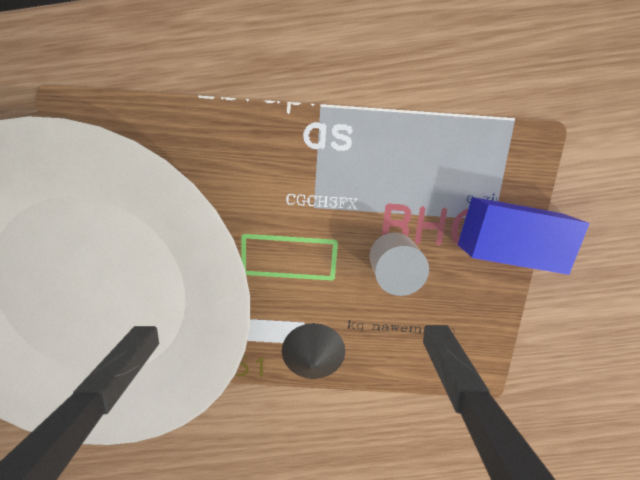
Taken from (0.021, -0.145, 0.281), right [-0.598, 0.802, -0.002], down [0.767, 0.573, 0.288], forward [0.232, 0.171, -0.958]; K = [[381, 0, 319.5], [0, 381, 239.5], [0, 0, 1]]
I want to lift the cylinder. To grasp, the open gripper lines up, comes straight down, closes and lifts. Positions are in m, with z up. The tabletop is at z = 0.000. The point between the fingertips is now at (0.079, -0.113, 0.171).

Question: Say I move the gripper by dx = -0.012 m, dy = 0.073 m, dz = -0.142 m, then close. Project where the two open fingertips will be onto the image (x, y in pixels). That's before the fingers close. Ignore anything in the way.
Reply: (338, 272) and (459, 271)

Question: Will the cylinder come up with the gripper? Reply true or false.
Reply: true

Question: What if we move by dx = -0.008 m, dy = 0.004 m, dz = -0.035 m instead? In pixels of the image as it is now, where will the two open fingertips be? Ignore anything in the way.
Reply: (211, 280) and (421, 279)

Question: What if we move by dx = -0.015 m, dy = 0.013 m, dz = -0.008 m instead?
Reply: (224, 312) and (476, 311)
